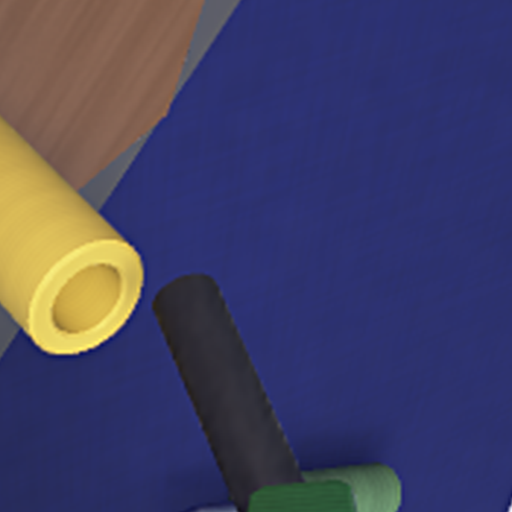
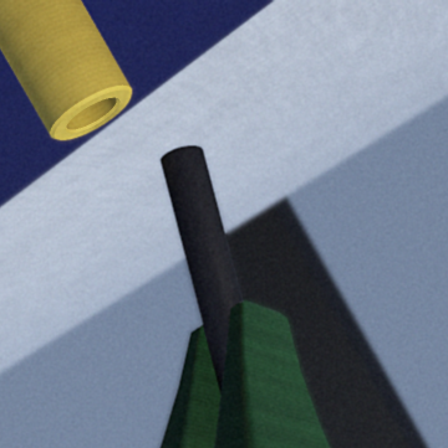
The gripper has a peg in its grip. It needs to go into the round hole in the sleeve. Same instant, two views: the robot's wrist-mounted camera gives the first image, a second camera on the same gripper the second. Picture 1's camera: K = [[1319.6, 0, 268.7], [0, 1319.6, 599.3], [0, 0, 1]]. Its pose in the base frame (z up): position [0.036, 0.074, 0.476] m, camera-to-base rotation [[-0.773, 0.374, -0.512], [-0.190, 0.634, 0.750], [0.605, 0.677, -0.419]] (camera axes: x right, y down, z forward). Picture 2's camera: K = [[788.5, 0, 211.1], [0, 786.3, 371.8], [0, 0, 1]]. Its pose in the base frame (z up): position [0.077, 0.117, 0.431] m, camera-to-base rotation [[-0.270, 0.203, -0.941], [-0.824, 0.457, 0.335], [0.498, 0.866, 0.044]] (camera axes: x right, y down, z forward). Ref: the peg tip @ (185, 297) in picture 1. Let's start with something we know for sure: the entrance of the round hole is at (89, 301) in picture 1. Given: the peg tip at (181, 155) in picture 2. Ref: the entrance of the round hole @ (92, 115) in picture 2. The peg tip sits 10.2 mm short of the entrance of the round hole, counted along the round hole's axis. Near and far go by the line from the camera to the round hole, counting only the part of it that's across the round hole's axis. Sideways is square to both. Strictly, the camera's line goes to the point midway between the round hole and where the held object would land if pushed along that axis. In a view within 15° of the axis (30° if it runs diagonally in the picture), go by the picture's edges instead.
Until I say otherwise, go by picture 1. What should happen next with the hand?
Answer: Tilt the peg's rear end 18° right, pivoting on its leading end. Move the peg 6.1 mm left and 4.1 mm farther from the camera. Then push it straight in.
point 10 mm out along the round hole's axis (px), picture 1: (153, 369)
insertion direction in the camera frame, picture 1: [-0.61, -0.68, 0.42]
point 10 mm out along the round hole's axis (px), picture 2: (131, 183)
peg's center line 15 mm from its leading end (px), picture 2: (210, 265)
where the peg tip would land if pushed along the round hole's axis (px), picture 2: (142, 86)
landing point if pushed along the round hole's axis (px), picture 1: (116, 228)
